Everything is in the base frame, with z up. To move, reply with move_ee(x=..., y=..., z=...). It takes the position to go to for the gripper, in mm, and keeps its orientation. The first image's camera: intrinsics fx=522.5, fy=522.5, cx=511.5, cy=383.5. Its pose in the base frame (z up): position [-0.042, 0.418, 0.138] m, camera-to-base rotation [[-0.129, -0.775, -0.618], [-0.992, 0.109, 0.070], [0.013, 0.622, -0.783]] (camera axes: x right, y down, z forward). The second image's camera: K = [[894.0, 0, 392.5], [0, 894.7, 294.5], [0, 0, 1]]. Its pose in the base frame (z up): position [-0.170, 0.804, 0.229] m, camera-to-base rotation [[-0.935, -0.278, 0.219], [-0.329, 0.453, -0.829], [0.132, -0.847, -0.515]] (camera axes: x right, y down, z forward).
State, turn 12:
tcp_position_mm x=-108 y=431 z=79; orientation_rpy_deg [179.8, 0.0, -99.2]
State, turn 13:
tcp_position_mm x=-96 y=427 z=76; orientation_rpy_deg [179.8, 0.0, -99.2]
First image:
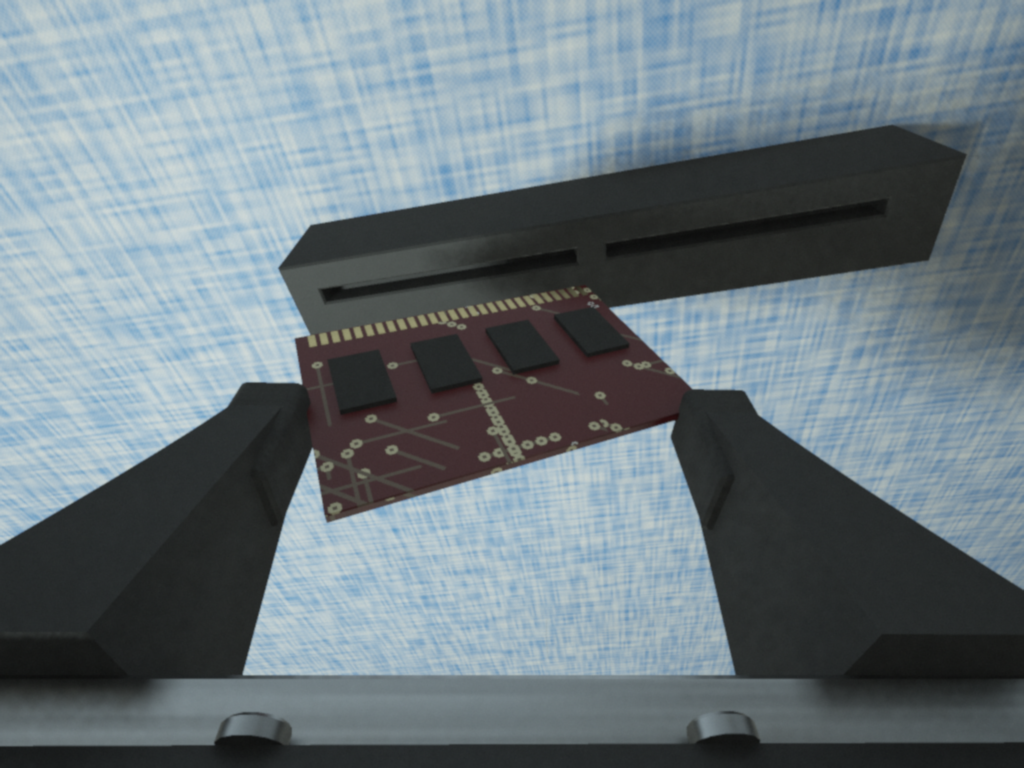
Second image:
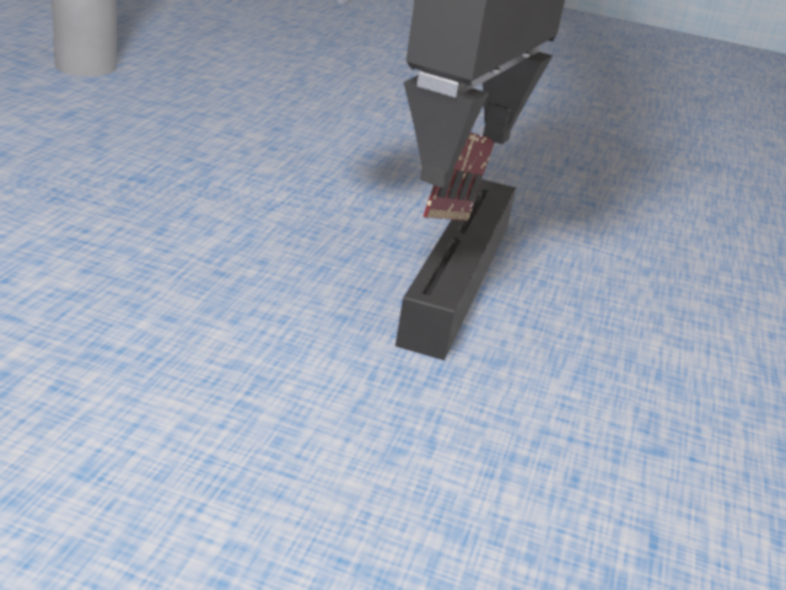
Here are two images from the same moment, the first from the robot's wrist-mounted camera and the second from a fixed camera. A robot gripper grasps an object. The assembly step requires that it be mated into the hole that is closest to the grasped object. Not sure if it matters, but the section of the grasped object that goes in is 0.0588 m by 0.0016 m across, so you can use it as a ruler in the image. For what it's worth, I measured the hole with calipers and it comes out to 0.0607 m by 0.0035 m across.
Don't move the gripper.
move_ee(x=-96, y=427, z=76)
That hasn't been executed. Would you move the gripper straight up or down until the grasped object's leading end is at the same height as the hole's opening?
move_ee(x=-96, y=427, z=54)
